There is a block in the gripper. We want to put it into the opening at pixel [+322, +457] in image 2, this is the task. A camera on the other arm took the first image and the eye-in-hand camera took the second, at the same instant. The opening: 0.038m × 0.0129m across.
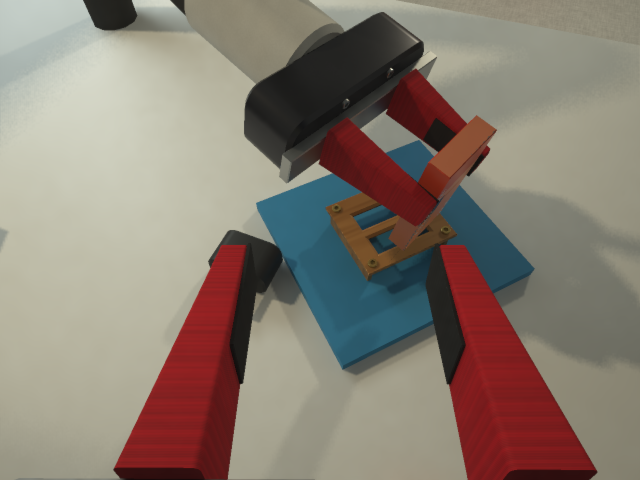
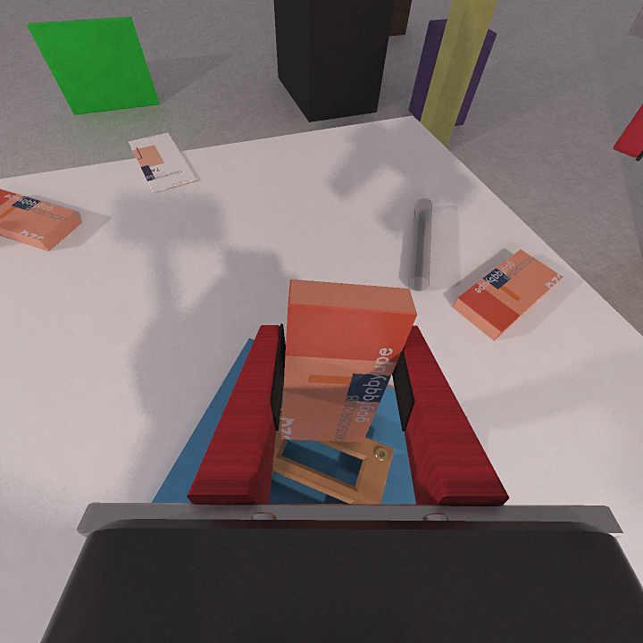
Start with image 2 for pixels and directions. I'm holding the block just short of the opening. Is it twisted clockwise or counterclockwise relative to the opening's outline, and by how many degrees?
Counterclockwise, 21 degrees.
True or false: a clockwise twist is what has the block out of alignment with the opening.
False
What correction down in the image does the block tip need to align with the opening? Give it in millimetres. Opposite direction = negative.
+8.5
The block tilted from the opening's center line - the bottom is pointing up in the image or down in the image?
Down
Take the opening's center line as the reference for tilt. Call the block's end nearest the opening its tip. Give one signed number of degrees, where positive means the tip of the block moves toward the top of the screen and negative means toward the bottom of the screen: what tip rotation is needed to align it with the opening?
11
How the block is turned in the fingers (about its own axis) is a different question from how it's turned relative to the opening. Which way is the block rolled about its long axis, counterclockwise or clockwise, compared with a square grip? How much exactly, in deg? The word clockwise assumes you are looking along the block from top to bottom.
Counterclockwise, 1 degree
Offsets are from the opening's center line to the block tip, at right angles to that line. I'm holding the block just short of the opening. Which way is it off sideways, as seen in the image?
Left.
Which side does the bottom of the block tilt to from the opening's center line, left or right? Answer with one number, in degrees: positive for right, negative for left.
-4
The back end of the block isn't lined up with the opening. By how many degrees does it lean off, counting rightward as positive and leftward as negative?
+4°
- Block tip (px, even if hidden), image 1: (414, 225)
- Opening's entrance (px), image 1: (399, 234)
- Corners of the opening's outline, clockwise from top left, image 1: (368, 237), (418, 216), (429, 230), (378, 253)
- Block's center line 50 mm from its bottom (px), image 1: (441, 182)
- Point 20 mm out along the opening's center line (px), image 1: (403, 215)
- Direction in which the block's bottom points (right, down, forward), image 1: [-0.07, 0.40, 0.91]
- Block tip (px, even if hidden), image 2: (322, 429)
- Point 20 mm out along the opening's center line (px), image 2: (324, 446)
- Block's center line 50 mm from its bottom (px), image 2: (337, 361)
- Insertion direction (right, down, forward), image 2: [-0.04, 0.56, 0.83]
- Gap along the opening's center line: 16.6 mm
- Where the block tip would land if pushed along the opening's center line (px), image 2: (320, 439)
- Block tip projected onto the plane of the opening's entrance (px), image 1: (410, 240)
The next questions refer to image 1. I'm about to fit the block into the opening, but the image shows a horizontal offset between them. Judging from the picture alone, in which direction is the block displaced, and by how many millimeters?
Right, 8.0 mm.
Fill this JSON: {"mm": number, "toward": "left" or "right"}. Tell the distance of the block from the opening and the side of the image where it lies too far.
{"mm": 8.0, "toward": "right"}
